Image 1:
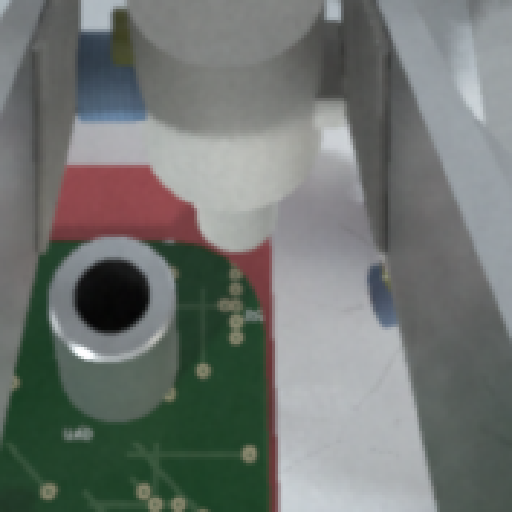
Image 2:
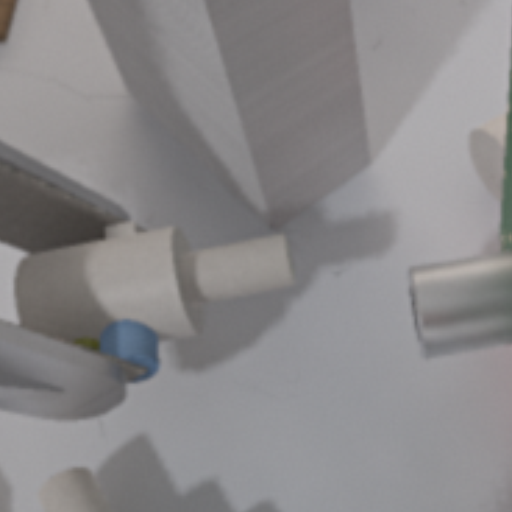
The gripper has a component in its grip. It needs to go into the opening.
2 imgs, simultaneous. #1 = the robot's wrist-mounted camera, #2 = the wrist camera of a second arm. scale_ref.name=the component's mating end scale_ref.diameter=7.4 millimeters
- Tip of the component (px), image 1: [237, 215]
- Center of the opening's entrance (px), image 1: [112, 295]
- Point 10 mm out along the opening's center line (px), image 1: [107, 247]
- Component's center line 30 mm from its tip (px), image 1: [226, 16]
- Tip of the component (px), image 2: [290, 259]
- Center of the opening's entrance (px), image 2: [414, 313]
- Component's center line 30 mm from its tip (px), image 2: [71, 304]
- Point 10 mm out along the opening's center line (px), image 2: [340, 325]
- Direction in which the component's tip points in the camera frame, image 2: [0.97, -0.20, 0.10]
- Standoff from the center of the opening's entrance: 15.7 mm
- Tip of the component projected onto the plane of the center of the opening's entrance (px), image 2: [401, 241]
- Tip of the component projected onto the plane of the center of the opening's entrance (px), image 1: [235, 293]
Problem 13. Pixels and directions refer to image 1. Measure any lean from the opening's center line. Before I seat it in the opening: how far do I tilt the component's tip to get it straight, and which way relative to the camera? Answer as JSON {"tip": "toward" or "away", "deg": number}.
{"tip": "away", "deg": 2}
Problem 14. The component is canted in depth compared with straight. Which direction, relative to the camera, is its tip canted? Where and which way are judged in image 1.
Toward the camera
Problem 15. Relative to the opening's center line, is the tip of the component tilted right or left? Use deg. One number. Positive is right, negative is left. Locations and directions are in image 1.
2
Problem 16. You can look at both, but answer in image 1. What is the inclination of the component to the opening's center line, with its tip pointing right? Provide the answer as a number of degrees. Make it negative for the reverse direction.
2
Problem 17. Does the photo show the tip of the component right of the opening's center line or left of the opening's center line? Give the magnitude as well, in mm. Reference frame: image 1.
Right, 12.1 mm
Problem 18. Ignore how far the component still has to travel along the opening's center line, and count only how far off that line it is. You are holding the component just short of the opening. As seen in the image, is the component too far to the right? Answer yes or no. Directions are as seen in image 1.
Yes
